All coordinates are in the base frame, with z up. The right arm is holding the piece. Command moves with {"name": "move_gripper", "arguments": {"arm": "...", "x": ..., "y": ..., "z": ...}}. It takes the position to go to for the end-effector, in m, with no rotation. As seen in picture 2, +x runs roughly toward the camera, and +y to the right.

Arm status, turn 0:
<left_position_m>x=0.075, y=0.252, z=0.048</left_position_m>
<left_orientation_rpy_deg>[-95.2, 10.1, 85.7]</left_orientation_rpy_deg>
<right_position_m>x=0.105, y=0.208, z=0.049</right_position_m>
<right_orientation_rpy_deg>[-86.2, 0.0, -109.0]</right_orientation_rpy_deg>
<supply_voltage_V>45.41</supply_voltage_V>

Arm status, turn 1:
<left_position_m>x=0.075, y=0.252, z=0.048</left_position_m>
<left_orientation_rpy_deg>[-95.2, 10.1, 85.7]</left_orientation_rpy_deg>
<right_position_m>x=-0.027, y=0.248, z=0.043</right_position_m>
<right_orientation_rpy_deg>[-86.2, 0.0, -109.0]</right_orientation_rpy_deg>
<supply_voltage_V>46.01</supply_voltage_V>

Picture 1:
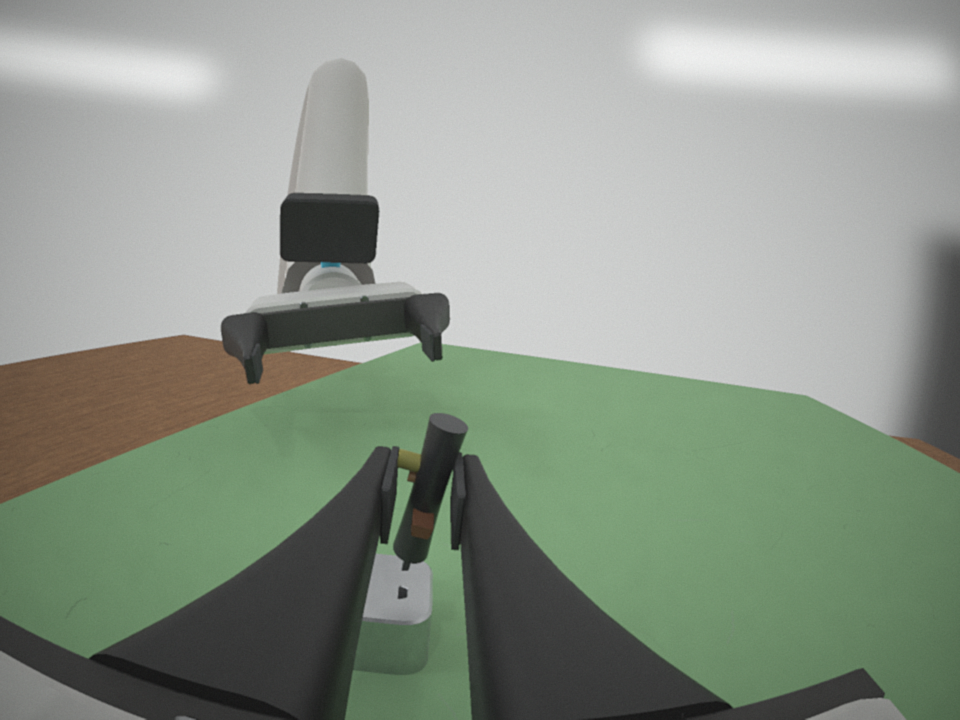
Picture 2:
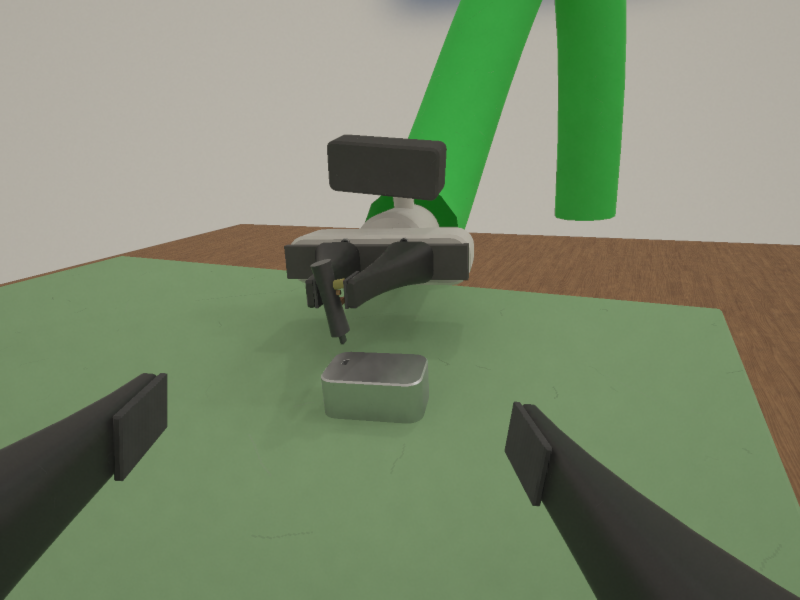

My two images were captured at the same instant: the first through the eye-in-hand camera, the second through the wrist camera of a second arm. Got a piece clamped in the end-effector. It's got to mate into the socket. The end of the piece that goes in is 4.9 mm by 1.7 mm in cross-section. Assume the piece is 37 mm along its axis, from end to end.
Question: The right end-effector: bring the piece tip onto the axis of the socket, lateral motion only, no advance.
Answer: {"name": "move_gripper", "arguments": {"arm": "right", "x": -0.026, "y": 0.248, "z": 0.043}}
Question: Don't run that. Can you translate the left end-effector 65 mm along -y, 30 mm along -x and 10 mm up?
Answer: {"name": "move_gripper", "arguments": {"arm": "left", "x": 0.045, "y": 0.187, "z": 0.058}}
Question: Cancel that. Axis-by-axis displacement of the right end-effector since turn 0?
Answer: x=-0.132, y=0.040, z=-0.006
